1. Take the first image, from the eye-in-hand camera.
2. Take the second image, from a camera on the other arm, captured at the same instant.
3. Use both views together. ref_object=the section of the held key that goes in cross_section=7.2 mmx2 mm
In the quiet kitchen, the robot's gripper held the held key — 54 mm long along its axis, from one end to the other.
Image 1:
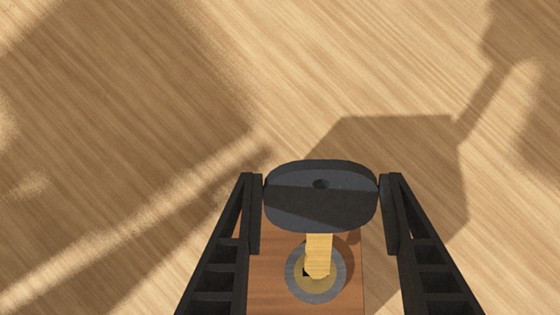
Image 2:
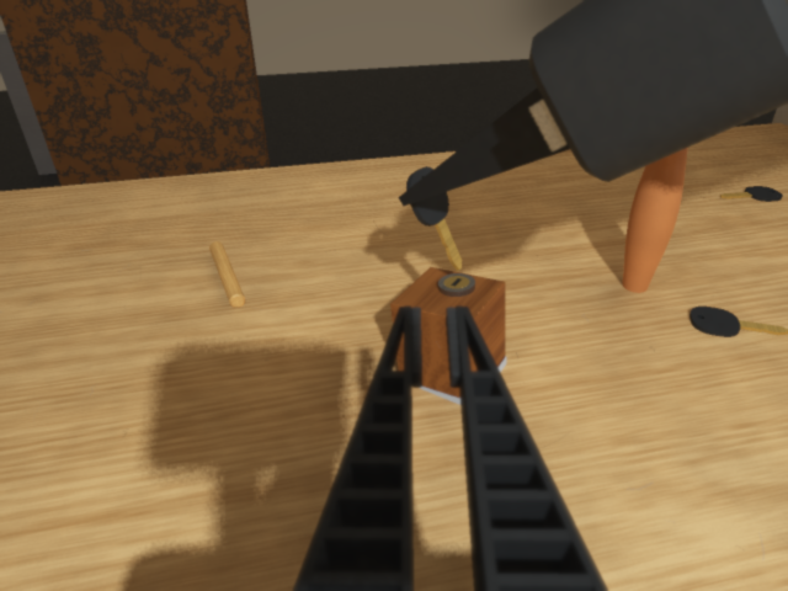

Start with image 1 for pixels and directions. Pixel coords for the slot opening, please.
(315,271)

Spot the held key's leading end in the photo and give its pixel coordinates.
(316,276)

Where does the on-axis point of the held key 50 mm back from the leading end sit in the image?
(321,174)

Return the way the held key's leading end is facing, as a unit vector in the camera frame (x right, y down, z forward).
[0.02, 0.62, 0.78]

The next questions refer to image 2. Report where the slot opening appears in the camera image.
(456,282)

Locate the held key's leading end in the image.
(459,269)

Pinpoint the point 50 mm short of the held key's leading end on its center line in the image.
(420,178)

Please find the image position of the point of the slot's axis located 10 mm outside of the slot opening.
(455,265)

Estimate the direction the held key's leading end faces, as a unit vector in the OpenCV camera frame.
[0.41, 0.87, 0.29]

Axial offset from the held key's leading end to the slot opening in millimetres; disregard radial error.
8.1 mm

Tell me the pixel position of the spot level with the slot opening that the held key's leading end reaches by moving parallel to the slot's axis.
(460,283)

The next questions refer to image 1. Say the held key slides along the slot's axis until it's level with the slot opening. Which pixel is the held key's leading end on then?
(315,278)

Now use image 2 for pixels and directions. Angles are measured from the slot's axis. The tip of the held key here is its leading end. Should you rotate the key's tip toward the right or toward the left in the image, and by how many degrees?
Toward the left, 19°

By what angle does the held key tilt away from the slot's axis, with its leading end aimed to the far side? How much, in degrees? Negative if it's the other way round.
-10

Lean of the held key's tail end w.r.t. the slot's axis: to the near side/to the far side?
far side

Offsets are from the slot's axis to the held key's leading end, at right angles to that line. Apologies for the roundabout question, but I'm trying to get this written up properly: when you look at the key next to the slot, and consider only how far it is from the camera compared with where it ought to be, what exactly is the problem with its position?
It's too close to the camera

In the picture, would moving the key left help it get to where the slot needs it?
Yes

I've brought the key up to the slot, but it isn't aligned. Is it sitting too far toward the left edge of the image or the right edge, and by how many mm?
The right edge, 1.7 mm

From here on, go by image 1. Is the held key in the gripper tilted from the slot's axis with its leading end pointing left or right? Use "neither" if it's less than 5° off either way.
neither
